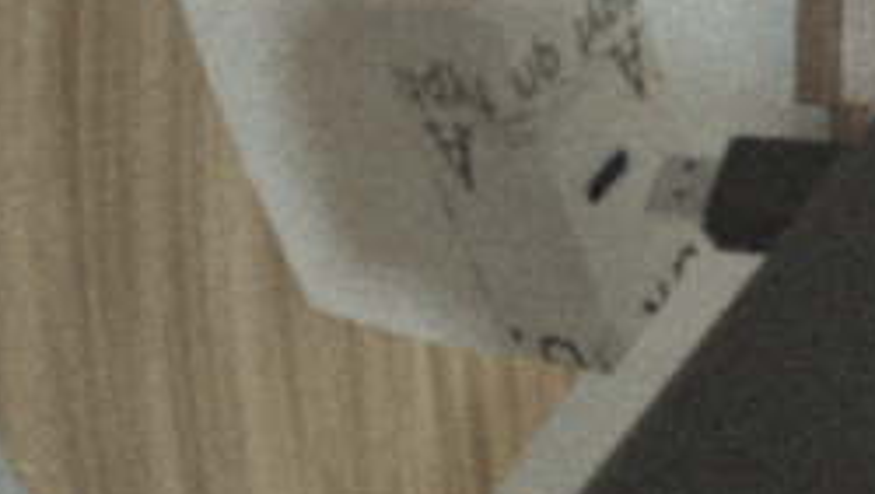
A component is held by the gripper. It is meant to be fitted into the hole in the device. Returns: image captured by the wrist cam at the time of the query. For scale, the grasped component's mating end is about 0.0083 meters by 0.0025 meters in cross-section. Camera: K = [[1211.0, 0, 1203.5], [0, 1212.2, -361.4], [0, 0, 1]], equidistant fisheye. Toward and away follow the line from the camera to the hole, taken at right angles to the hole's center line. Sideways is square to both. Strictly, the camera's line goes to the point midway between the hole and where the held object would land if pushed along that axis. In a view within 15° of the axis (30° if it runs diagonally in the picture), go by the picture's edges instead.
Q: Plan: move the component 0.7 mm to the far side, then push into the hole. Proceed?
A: No. Tilt the component's tail end 8 deg to the near side, pivoting on its tip. Turn it 13 deg clockwise, as seen from its tail end. Then make that move, and guide it straight in.
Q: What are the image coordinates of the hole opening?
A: (607, 175)
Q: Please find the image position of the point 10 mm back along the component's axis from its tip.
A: (752, 194)
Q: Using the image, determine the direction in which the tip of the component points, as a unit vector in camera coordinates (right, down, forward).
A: [-1.00, 0.02, -0.02]
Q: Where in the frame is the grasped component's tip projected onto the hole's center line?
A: (661, 181)
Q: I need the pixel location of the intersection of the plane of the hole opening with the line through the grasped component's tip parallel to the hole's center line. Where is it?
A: (603, 178)
